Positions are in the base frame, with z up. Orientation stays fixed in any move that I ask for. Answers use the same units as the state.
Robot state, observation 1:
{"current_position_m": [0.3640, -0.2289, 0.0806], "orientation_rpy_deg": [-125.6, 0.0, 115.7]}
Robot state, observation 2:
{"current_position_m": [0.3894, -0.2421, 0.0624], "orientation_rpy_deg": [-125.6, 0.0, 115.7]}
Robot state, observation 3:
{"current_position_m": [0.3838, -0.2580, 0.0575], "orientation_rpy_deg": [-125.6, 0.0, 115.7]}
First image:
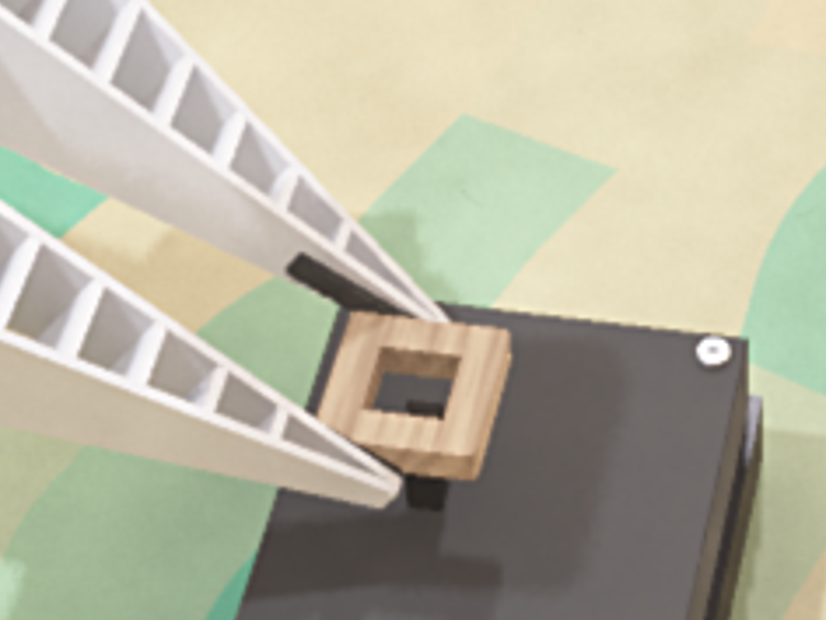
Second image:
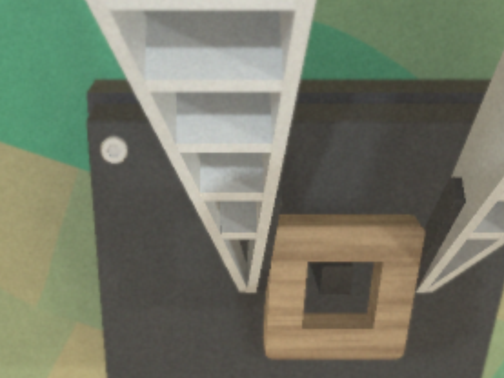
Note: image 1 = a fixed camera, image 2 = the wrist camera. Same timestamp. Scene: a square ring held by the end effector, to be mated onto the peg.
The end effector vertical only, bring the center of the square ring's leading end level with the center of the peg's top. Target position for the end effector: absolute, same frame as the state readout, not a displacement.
[0.3838, -0.2580, 0.0550]
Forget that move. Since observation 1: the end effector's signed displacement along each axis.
[0.0198, -0.0291, -0.0231]
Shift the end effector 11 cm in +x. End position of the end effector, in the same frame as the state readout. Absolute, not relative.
[0.4938, -0.2580, 0.0575]
